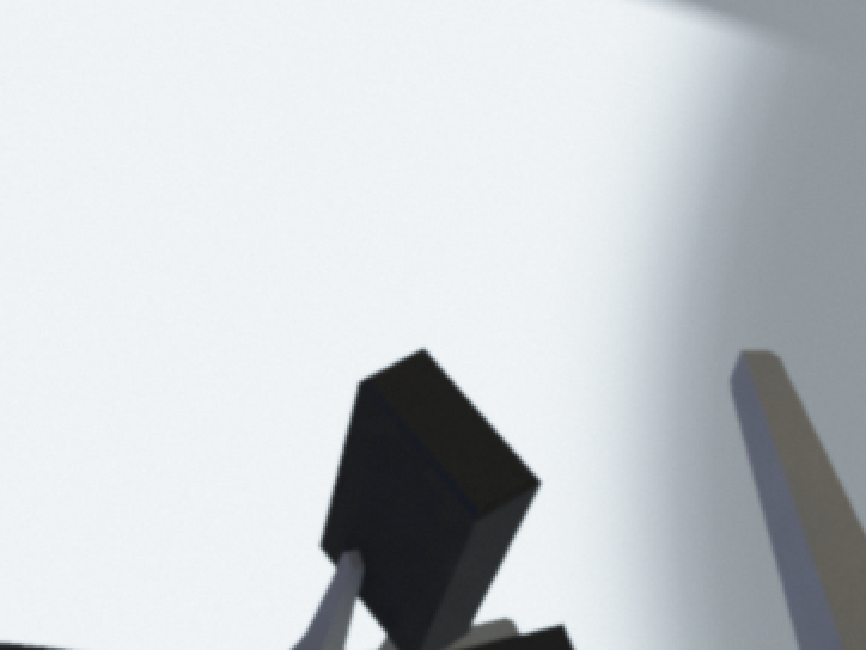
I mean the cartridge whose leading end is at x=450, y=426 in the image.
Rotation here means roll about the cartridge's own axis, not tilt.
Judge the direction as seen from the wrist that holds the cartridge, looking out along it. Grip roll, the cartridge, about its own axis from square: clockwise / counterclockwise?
clockwise
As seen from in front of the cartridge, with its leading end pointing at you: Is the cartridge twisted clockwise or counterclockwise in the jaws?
counterclockwise
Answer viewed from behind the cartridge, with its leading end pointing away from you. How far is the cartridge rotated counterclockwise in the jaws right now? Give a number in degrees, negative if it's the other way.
-17.8
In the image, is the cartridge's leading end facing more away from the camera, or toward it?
toward
